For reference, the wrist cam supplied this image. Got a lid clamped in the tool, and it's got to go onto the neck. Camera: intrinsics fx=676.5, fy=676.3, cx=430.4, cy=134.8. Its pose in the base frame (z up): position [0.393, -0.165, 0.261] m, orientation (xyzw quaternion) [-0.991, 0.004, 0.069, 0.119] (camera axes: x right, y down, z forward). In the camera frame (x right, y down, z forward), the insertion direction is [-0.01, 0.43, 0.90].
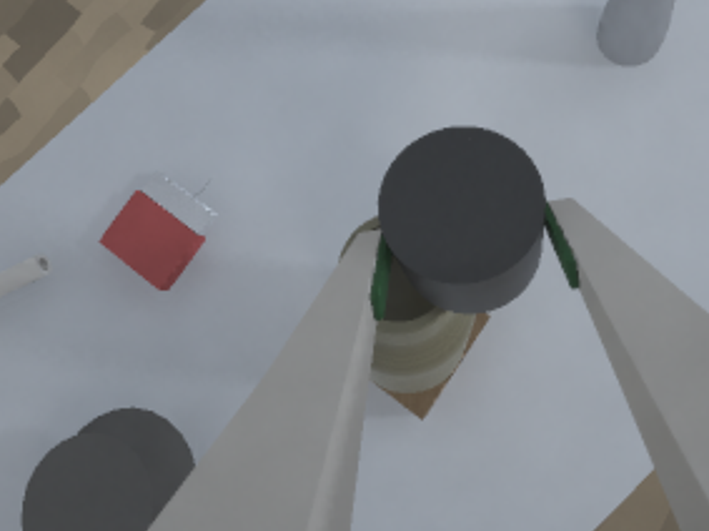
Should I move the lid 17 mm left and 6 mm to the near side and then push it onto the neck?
Not yet. Swing the lid's tail end 7 degrees right, pivoting on its leading end. Then make that move, and slide it straight on.
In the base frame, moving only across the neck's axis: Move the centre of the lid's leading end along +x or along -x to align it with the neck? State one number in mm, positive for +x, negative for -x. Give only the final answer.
-16
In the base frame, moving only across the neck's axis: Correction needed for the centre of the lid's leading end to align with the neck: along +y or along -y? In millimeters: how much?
-y, 6 mm
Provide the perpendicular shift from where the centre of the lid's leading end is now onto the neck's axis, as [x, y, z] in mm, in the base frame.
[-16.4, -5.8, 3.5]
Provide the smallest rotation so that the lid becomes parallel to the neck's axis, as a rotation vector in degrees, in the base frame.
[1, 7, -2]
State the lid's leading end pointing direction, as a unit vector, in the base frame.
[-0.01, -0.22, -0.98]
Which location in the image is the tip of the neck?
[399, 269]
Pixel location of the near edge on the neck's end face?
[395, 331]
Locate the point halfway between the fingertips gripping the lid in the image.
[465, 223]
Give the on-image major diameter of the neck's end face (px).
120 px
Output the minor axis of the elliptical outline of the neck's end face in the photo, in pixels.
117 px
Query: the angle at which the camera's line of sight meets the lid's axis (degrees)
18 degrees
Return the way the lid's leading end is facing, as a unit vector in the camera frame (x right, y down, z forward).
[0.12, 0.44, 0.89]
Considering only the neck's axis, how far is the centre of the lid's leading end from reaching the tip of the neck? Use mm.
Can't tell exactly when looking along the axis: about 0 to 12 mm. A side view would help.
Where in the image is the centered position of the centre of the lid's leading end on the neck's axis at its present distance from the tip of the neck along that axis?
[398, 266]
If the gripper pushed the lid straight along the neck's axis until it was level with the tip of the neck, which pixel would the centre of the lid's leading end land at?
[469, 246]
